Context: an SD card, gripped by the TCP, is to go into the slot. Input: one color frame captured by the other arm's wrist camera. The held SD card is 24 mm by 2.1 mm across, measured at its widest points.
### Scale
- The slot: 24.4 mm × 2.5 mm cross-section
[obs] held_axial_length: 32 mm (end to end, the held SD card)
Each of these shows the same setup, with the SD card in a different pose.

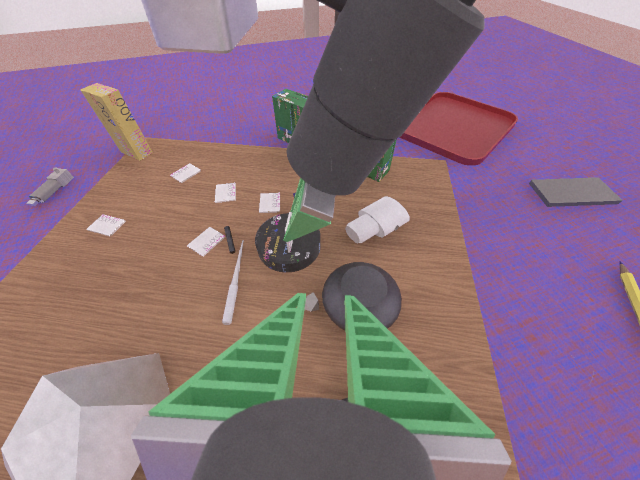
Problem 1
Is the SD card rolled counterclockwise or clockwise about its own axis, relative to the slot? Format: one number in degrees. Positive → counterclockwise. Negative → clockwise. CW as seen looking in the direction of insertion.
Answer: 0
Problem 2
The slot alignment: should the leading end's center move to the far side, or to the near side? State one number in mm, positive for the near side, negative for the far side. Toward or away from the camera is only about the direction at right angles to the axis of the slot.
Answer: 0
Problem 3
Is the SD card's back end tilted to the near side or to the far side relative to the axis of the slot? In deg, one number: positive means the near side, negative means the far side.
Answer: 0
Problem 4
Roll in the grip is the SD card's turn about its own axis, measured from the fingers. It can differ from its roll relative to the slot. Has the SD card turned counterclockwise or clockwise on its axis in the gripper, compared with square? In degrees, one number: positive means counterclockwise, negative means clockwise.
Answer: 0
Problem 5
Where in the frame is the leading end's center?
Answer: [291, 242]
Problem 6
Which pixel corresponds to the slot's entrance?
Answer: [291, 243]
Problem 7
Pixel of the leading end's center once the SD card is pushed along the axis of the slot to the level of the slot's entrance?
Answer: [291, 243]

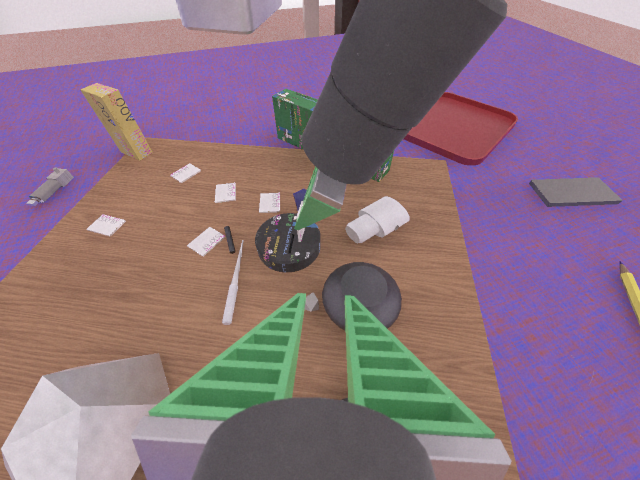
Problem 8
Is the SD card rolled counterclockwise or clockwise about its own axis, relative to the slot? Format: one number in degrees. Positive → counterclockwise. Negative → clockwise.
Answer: -5
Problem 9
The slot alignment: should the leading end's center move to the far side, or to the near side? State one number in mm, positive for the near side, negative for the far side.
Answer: 8
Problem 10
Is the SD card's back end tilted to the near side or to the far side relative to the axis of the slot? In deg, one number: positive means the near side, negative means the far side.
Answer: -2
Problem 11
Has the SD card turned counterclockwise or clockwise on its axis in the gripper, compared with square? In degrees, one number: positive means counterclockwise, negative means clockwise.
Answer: 0
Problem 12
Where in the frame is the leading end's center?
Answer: [302, 233]
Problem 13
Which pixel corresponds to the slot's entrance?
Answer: [291, 243]
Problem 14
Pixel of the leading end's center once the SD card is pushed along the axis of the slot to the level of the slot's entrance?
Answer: [302, 236]

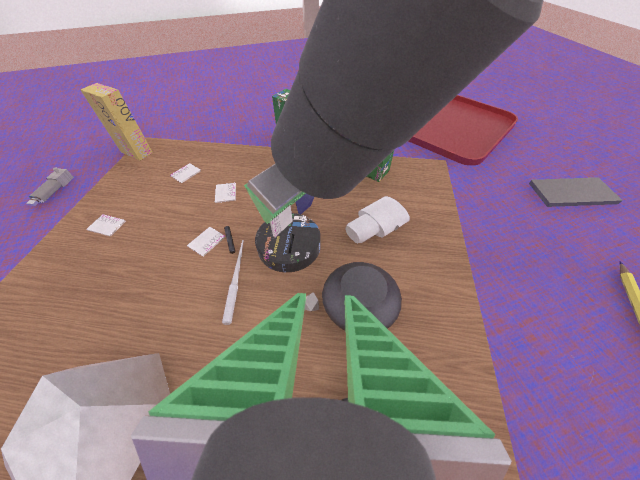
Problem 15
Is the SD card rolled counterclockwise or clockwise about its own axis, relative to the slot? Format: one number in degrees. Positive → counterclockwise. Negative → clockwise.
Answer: -32
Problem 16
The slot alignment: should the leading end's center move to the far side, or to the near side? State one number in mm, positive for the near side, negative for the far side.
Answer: -2
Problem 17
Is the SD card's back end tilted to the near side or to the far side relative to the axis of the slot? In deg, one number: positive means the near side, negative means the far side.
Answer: 2
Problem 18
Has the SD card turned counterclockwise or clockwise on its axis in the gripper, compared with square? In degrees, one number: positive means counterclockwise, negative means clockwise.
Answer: 0
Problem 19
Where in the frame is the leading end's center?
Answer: [283, 228]
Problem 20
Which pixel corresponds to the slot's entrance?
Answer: [291, 243]
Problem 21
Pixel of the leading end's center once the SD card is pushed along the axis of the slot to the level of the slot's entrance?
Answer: [286, 245]

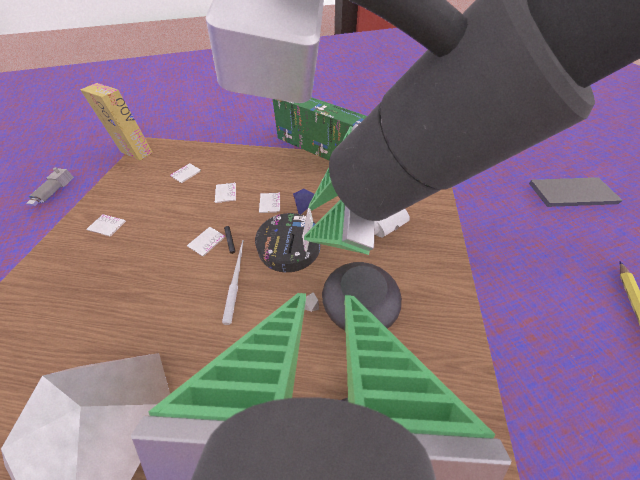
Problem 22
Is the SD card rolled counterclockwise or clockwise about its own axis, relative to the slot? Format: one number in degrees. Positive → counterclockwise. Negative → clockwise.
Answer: 12
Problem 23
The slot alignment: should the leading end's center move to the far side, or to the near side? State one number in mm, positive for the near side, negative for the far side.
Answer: -9
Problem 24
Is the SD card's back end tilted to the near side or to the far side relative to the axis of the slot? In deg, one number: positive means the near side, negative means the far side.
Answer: -15
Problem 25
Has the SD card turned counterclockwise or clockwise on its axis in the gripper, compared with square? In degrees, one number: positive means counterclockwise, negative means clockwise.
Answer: 8
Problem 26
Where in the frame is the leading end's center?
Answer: [304, 243]
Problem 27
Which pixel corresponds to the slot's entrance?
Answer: [291, 243]
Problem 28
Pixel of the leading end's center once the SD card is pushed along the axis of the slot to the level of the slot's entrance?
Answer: [305, 249]

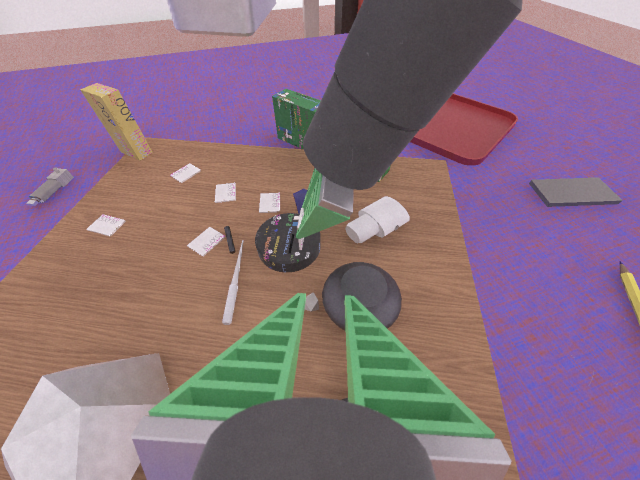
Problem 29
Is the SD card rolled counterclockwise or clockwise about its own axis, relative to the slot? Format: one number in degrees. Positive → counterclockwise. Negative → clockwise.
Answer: 0
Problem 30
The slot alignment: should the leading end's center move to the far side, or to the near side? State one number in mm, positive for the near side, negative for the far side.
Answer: -4
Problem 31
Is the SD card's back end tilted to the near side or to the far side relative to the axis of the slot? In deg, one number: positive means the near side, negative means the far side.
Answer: 0
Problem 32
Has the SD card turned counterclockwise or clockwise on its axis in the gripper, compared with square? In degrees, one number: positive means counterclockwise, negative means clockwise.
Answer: 0
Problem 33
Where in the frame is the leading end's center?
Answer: [302, 240]
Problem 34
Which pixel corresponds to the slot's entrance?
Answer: [291, 243]
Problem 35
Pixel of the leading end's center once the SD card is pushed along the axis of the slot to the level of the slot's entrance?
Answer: [302, 245]

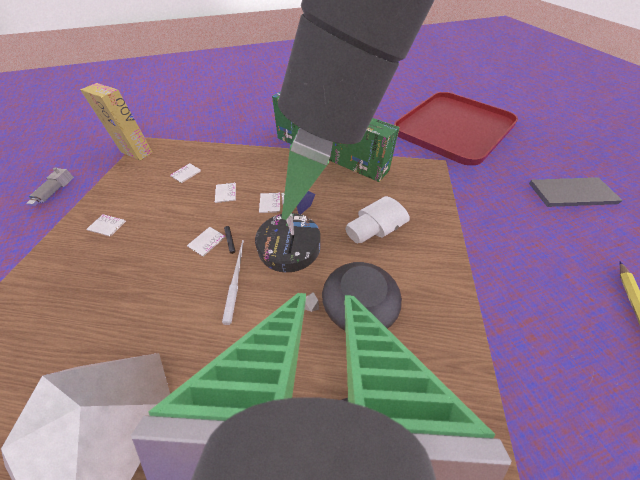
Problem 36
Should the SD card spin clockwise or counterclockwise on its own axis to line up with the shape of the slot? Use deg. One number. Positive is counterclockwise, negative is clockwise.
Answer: -26
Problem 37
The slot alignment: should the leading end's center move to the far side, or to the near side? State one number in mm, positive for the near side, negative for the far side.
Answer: 0
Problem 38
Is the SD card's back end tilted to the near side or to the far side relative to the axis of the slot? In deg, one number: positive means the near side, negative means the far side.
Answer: 13
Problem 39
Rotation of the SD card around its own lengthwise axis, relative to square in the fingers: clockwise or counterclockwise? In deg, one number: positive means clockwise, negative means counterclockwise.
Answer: -28
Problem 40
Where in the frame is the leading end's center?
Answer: [288, 223]
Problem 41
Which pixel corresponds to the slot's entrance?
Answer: [291, 243]
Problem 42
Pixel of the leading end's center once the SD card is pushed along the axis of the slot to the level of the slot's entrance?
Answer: [291, 243]

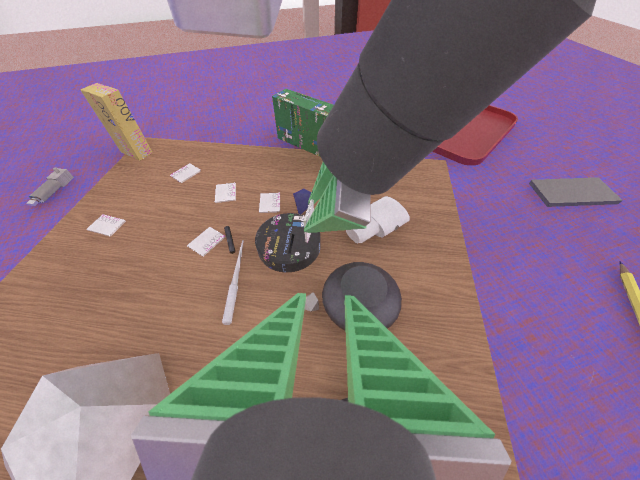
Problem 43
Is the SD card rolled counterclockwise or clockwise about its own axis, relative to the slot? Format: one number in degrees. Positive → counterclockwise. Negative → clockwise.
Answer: -8
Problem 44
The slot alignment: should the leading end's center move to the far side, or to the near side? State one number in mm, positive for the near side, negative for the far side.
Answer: -4
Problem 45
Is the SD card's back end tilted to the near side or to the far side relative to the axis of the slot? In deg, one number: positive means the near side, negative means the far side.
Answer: 4
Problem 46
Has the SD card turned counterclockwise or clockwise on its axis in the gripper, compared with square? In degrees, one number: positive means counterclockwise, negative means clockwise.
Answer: -8
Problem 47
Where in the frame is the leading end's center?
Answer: [310, 232]
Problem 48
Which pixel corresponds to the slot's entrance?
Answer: [291, 243]
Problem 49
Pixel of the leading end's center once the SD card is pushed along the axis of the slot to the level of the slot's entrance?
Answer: [310, 244]

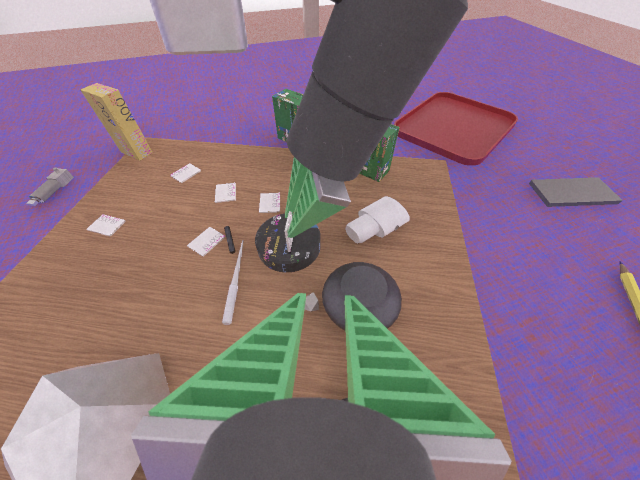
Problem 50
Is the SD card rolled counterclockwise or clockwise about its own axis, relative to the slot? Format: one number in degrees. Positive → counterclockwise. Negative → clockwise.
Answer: 0
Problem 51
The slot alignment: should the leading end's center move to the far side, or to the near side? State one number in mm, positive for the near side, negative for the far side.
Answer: 0
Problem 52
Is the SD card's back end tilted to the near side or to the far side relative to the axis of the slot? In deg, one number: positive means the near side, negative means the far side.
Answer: 0
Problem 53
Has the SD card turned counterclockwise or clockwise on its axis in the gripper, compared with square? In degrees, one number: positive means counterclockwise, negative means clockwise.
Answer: -16
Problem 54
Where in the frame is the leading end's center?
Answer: [291, 242]
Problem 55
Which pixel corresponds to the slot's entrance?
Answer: [291, 243]
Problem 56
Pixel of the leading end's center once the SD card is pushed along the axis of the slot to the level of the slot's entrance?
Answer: [291, 243]
